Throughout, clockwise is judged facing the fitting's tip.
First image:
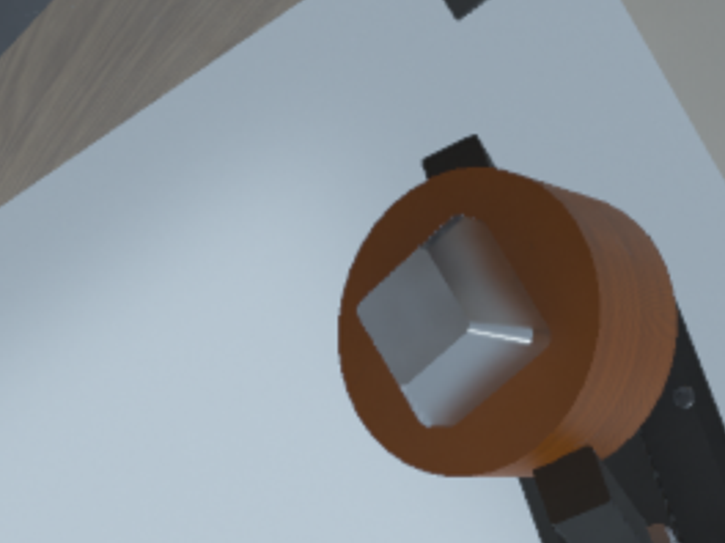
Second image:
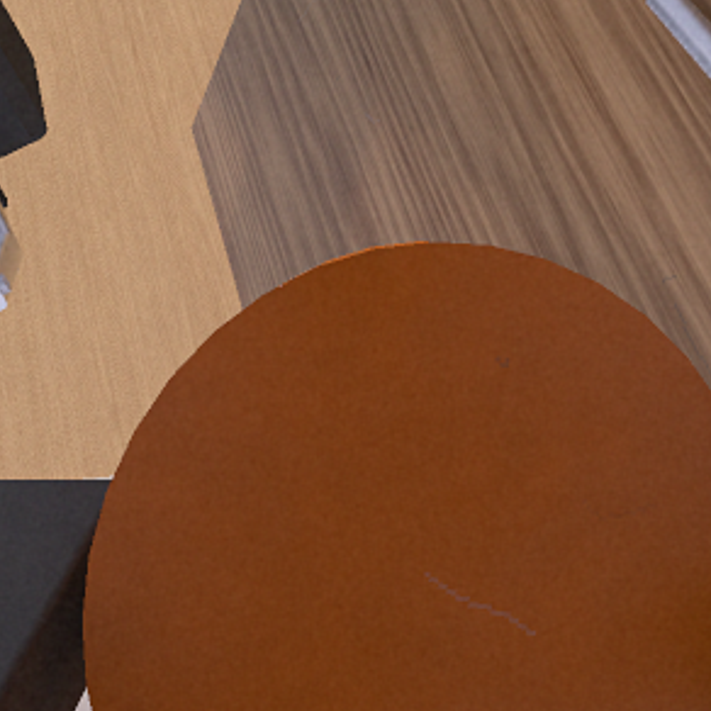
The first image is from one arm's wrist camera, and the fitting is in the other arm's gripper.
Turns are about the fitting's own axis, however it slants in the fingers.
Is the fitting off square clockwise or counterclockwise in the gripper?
Counterclockwise
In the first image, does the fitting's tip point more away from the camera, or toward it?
Toward
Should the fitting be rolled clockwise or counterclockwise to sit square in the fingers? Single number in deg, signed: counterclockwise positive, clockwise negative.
-8.5
